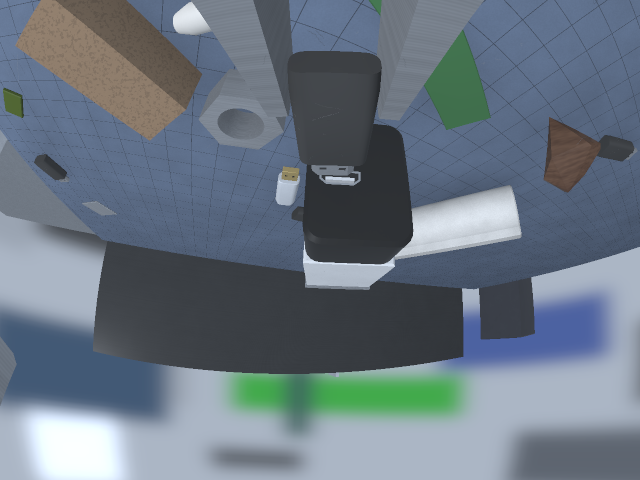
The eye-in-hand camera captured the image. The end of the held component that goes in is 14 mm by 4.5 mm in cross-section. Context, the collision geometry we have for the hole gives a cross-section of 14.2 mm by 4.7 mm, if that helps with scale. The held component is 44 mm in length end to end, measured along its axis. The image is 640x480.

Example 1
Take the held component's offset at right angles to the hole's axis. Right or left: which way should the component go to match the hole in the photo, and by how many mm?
Right, 3.1 mm
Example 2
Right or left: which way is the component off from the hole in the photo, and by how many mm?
Left, 3.1 mm
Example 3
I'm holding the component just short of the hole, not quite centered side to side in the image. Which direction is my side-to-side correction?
Rightward.
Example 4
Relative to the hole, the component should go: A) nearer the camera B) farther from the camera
B
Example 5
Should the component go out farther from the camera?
Yes
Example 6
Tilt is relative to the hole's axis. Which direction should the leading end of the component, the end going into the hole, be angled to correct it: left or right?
left
